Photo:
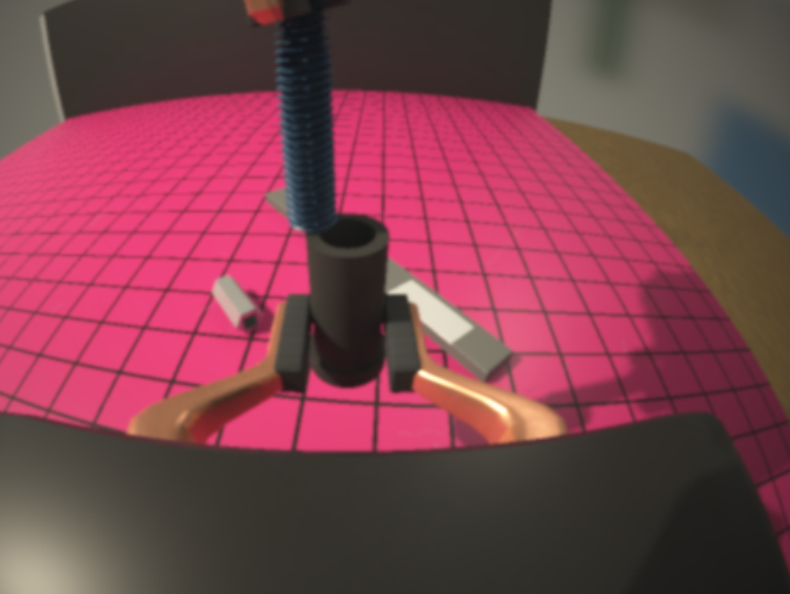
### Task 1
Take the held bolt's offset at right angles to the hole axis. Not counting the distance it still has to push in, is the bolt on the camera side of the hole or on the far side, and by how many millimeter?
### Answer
On the far side, 4 mm.
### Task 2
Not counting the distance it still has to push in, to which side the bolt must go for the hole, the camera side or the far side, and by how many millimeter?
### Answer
To the camera side, 4 mm.
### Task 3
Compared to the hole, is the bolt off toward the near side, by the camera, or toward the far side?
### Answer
Toward the far side, 4 mm.
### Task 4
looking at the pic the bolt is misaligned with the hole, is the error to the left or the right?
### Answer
to the left
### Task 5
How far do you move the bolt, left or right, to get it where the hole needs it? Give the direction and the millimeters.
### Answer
7 mm right
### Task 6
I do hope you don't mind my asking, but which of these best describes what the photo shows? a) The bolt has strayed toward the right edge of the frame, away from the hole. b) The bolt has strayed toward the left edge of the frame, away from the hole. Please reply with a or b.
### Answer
b
